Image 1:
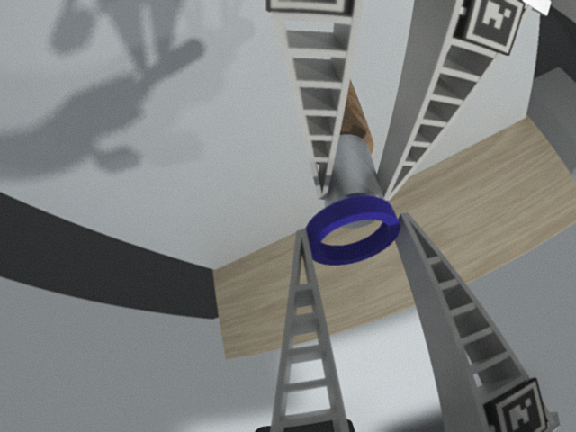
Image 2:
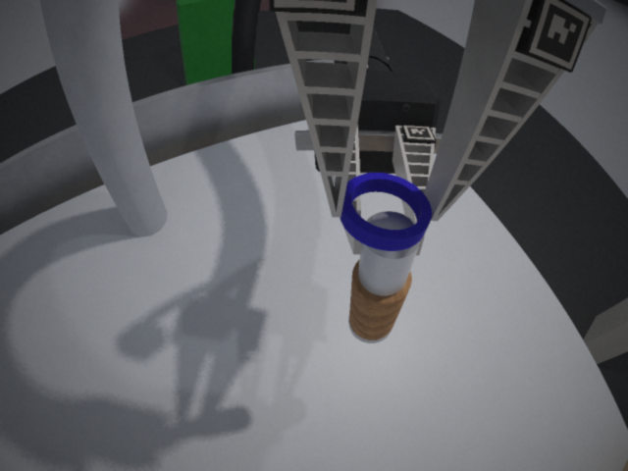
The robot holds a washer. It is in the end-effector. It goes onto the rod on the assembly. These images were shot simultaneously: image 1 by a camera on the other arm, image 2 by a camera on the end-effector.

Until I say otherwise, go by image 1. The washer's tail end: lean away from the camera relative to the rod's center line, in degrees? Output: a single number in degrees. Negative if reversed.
-1

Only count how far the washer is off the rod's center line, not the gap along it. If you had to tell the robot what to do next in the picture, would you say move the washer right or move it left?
I'd say move it right.

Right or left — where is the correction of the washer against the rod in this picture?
Right

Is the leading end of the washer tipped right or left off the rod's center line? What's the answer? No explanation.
left

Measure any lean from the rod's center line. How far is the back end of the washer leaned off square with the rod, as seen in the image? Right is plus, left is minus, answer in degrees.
8°

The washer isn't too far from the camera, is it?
No, it isn't.

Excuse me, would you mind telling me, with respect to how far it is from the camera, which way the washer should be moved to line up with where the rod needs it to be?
Farther from the camera

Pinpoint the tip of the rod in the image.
(356, 215)

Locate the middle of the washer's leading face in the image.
(350, 226)

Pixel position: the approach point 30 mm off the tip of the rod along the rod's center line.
(369, 294)

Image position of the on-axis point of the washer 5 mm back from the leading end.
(353, 238)

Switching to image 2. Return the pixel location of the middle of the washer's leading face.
(383, 215)

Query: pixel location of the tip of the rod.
(392, 230)

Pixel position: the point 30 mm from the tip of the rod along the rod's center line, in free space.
(404, 168)

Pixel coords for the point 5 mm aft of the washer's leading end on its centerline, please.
(386, 205)

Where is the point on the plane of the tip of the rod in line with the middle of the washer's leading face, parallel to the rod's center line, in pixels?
(381, 225)

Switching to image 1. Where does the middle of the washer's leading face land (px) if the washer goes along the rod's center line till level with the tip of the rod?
(347, 212)
